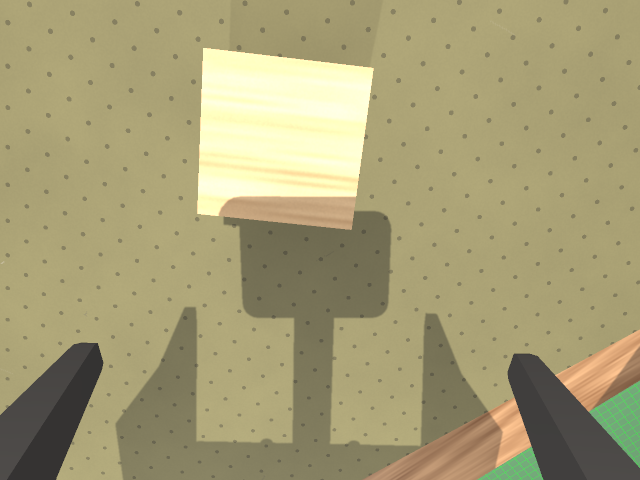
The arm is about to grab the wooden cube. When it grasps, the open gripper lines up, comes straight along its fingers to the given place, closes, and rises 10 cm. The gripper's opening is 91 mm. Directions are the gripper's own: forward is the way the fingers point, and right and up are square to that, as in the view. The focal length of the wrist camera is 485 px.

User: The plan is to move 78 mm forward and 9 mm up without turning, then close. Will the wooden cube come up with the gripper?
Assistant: Yes.

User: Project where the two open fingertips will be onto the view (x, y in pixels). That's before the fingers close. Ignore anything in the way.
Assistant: [181, 169] and [443, 178]

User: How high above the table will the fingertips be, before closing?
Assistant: 25 mm

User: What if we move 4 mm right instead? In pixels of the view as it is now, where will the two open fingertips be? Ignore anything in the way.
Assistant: [121, 353] and [530, 363]

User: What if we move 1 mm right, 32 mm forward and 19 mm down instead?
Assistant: [160, 318] and [464, 326]
